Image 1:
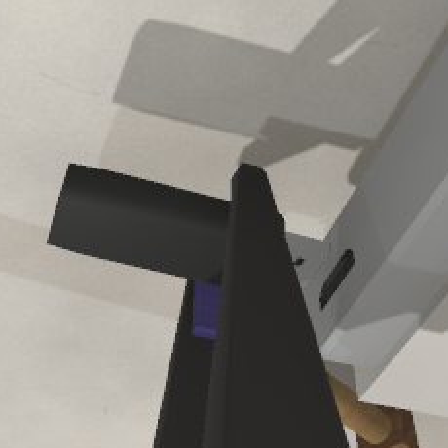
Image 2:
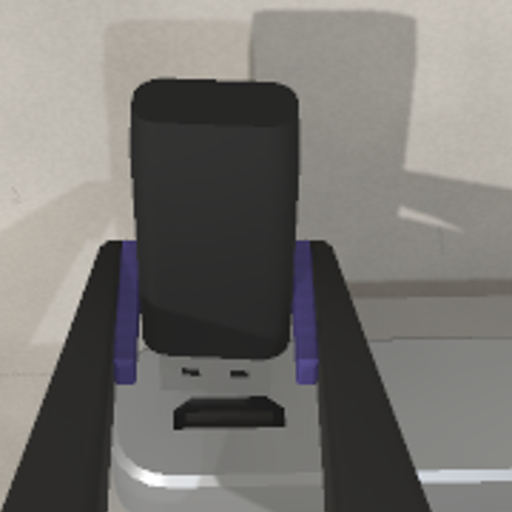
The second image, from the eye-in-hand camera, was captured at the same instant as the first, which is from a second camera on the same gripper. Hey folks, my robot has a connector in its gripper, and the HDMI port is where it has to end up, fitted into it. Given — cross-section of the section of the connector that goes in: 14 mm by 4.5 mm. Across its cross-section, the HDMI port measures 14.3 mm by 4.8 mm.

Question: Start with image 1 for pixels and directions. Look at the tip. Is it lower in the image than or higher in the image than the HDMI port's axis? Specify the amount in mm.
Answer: 1.1 mm higher

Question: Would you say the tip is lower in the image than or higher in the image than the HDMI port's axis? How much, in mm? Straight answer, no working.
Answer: 1.1 mm higher

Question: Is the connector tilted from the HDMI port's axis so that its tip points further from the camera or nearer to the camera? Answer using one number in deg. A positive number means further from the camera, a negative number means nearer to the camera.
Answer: -1

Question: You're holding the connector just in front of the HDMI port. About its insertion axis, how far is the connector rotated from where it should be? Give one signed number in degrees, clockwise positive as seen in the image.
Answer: +5°

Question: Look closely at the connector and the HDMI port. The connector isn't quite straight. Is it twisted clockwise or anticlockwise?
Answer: clockwise

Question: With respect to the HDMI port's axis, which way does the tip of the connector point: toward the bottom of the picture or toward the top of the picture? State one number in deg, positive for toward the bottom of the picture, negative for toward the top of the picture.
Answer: 1

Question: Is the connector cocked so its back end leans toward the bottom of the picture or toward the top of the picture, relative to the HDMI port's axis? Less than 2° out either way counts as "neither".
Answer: neither

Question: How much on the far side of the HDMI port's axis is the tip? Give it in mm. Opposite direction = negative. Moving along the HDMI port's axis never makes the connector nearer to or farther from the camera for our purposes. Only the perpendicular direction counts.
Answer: 3.1

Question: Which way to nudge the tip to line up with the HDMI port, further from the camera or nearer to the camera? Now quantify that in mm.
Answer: 3.1 mm nearer
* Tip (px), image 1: x=314, y=266
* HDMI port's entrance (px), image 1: x=335, y=277
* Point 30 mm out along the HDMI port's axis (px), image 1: x=172, y=241
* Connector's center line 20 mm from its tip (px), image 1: x=208, y=240
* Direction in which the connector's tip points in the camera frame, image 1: [0.95, 0.25, 0.20]
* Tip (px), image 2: x=216, y=379
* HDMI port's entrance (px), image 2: x=229, y=412
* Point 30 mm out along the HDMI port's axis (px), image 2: x=231, y=258
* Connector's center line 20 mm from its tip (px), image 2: x=215, y=275
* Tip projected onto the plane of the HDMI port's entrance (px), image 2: x=216, y=393
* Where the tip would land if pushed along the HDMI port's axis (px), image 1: x=330, y=270

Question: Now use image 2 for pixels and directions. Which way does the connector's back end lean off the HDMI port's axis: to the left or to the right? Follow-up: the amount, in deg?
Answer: 0°

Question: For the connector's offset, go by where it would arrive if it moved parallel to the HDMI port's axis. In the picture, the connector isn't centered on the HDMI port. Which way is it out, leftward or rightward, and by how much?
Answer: Leftward, 1.7 mm

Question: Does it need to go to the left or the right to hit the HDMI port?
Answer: right
